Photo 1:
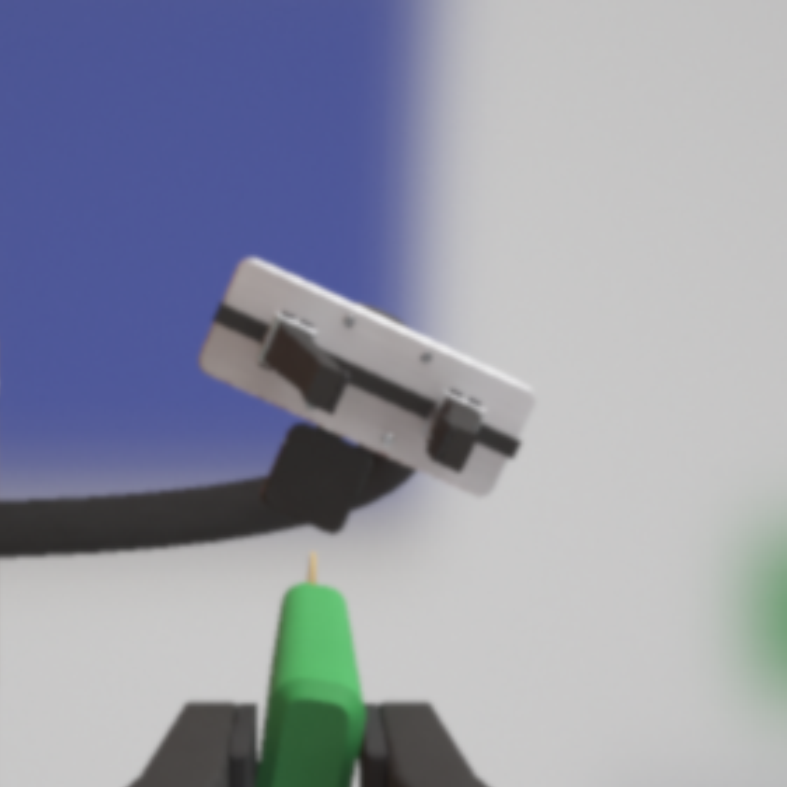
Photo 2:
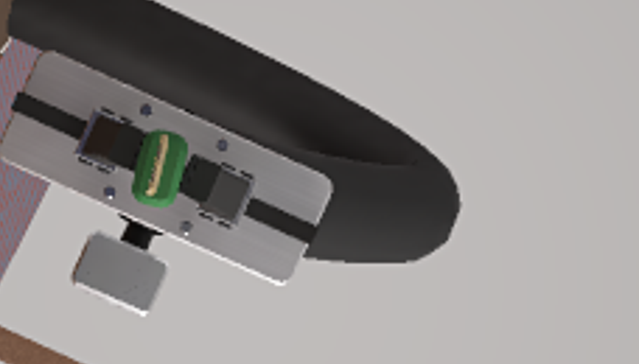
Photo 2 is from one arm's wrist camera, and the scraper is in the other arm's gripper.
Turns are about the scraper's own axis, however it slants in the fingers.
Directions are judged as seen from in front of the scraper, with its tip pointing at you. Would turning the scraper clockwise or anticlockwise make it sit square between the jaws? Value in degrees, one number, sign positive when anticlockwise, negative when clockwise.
-10
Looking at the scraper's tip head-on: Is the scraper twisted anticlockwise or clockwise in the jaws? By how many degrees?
Anticlockwise, 10°
